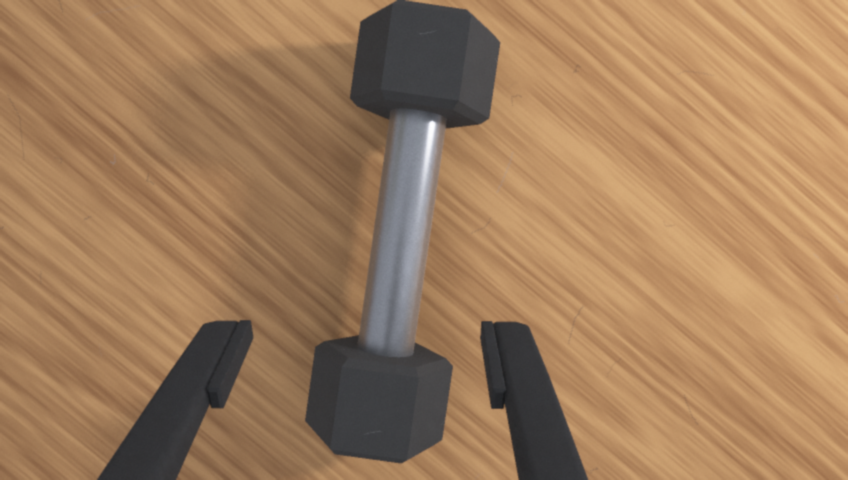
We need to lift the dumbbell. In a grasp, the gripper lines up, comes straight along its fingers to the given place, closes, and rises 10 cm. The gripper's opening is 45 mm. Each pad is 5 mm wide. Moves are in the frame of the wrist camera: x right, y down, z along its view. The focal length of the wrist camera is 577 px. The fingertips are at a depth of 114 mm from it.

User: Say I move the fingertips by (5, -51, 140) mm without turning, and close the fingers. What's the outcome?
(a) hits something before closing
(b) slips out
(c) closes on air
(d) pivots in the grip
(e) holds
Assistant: d

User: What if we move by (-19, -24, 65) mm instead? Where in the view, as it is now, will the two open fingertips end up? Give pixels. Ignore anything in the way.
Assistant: (253, 218) and (398, 219)

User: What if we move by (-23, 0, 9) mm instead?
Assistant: (159, 322) and (370, 322)

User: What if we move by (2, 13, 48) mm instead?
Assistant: (310, 350) and (471, 350)
